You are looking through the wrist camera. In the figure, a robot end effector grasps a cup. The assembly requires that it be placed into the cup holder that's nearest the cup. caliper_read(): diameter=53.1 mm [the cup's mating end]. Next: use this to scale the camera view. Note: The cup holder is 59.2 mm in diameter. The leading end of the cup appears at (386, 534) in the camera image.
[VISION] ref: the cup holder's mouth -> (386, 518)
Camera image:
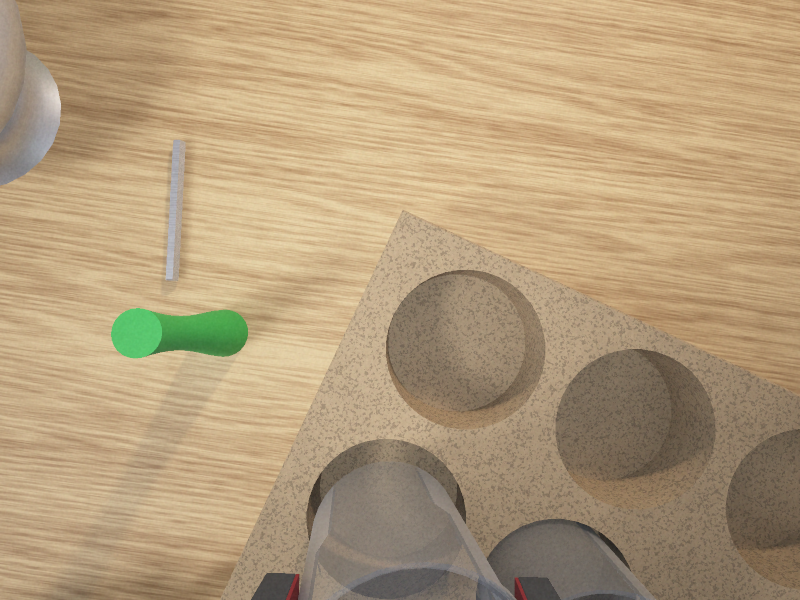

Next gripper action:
Swing the cup's rear end 7° to the left, pivoting on its leading end. Shift the cup 4 mm toward the viewer. Then slide it straight in.
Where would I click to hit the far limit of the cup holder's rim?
(380, 598)
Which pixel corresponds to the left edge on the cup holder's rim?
(306, 512)
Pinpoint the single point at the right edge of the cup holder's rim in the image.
(465, 524)
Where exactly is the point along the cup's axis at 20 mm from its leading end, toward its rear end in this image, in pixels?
(391, 568)
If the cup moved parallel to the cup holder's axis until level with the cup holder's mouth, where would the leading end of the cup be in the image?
(386, 529)
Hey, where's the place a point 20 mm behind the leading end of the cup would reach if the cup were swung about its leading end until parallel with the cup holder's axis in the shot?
(383, 568)
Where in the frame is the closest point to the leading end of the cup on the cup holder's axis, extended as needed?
(385, 523)
